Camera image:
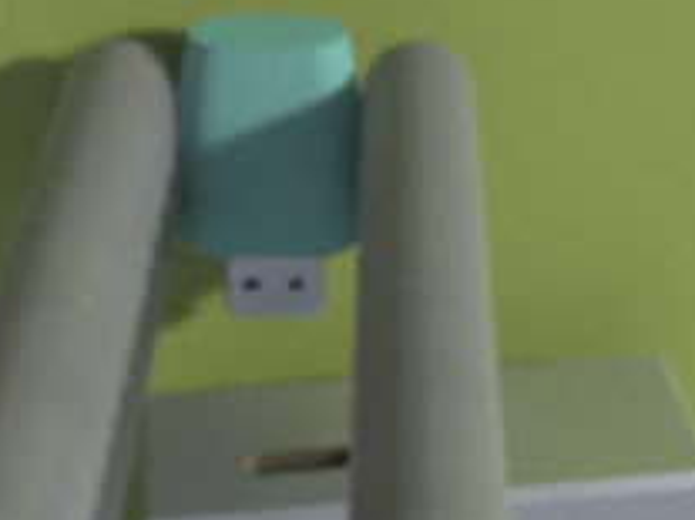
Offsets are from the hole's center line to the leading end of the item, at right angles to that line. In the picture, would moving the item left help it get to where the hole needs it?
No
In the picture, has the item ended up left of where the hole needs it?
Yes
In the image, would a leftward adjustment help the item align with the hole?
No
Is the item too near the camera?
No
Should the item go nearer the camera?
Yes
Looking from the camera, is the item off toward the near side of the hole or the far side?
Far side
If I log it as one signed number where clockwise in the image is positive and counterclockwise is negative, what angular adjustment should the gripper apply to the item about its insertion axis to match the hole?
-8°
